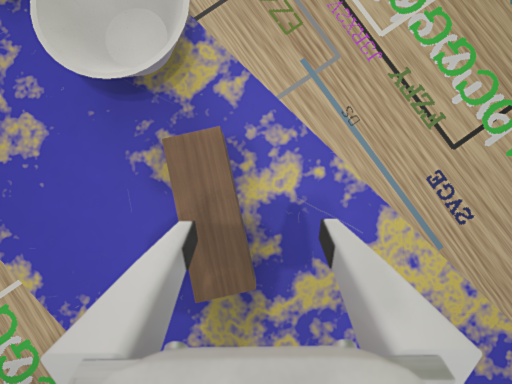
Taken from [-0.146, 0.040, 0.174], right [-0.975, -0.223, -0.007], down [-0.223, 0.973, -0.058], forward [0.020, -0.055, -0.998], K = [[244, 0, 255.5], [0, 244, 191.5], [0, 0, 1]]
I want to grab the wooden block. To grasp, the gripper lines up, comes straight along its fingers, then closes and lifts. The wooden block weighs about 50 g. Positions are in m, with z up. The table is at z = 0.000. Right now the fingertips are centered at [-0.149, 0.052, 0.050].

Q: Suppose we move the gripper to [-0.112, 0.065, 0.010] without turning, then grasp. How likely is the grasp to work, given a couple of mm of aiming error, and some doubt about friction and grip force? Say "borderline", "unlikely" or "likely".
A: borderline

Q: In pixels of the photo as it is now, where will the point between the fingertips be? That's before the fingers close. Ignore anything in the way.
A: [199, 231]
